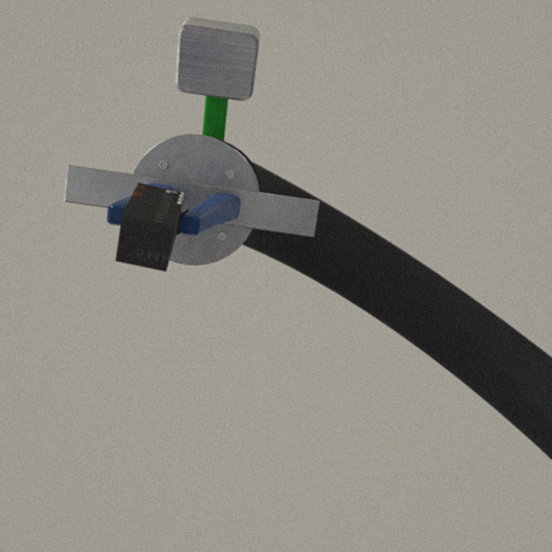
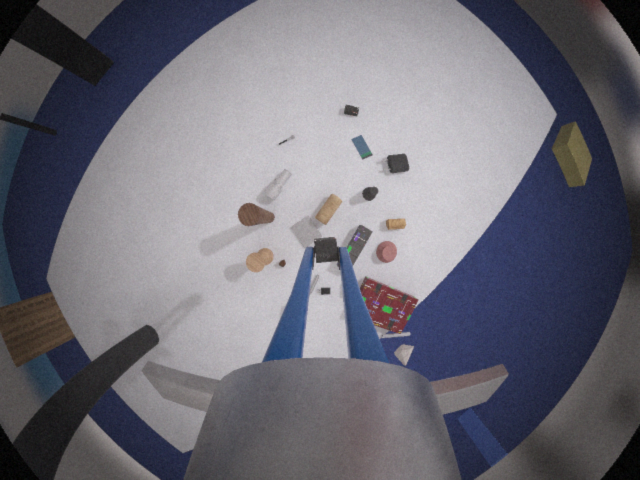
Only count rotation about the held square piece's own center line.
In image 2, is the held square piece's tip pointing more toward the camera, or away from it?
away
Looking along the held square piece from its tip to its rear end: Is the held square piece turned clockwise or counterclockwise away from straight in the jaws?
clockwise
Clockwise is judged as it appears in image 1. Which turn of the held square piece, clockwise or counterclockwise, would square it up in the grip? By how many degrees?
counterclockwise, 6 degrees
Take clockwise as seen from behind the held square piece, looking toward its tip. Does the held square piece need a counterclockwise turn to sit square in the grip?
no
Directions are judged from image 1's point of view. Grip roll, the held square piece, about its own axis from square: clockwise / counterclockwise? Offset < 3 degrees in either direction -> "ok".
clockwise
